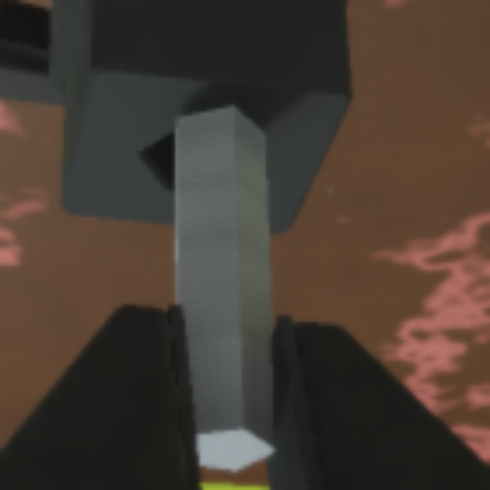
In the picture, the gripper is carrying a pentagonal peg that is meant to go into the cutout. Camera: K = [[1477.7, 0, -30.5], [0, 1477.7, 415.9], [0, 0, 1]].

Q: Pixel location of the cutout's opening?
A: (197, 159)

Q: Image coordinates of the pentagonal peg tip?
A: (215, 134)

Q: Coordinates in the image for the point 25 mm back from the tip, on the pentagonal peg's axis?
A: (222, 438)

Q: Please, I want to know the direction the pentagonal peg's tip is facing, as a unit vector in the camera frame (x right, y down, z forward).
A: [0.05, -0.91, 0.42]

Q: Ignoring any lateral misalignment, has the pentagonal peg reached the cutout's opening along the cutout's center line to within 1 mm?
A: yes

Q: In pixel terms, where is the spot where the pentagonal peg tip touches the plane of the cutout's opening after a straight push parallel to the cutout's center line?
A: (215, 128)

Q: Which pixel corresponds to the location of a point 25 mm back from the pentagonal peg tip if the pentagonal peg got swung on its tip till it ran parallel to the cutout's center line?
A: (220, 430)

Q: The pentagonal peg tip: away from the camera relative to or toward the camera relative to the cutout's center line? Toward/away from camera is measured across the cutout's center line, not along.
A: toward

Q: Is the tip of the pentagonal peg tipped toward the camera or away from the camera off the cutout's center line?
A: toward

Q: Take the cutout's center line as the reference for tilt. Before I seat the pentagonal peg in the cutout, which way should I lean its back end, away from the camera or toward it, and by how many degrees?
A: Toward the camera, by 3 degrees.

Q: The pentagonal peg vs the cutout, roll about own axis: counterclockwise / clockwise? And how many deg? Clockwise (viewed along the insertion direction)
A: clockwise, 26 degrees

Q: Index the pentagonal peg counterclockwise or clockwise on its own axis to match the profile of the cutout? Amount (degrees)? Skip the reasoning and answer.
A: counterclockwise, 26 degrees
